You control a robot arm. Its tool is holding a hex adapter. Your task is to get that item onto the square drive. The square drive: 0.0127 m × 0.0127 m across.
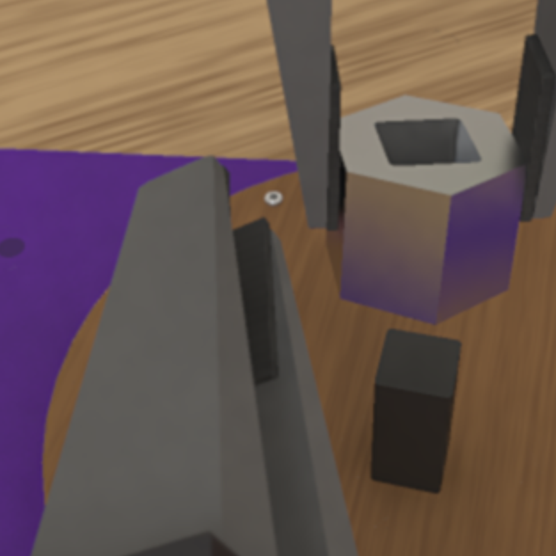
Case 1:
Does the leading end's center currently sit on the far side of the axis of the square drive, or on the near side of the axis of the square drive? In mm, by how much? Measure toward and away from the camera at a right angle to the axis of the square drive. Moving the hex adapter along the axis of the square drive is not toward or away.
0.2 mm to the far side
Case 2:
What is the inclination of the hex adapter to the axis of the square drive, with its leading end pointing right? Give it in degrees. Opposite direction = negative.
-1
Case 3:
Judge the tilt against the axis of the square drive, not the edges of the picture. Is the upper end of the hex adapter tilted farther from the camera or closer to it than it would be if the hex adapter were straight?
farther
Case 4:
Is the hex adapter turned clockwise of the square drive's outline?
No.
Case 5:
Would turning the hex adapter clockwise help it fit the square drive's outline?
Yes.
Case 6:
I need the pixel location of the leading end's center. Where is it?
[413, 267]
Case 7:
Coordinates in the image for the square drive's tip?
[418, 361]
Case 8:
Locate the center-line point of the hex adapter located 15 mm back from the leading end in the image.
[422, 184]
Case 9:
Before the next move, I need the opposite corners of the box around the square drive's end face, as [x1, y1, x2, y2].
[373, 327, 462, 398]
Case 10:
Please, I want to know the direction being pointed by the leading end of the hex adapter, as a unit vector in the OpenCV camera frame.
[0.02, 0.84, 0.55]
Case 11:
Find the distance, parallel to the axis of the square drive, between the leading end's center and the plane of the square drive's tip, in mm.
21.8 mm
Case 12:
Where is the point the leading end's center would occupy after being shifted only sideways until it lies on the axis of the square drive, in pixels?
[426, 269]
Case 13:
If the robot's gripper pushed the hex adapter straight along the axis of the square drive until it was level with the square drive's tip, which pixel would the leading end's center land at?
[407, 359]
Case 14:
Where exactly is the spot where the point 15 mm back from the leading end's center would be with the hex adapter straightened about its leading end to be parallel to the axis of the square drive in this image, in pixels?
[419, 194]
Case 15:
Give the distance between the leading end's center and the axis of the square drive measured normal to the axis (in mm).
1.9
